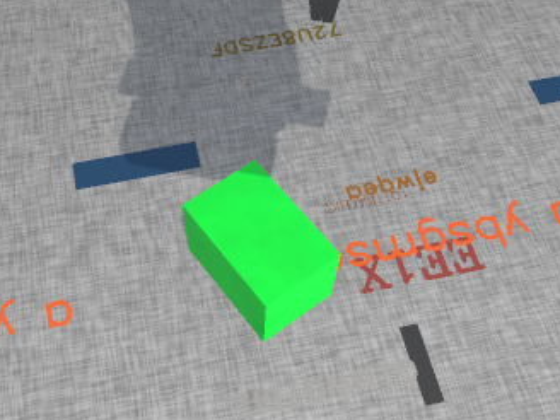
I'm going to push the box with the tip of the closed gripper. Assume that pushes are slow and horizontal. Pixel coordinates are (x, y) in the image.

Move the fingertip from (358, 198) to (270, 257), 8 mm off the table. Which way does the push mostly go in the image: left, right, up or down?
left

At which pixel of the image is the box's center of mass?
(259, 251)

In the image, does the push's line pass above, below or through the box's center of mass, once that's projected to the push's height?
Through it

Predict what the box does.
It slides along with almost no turn.
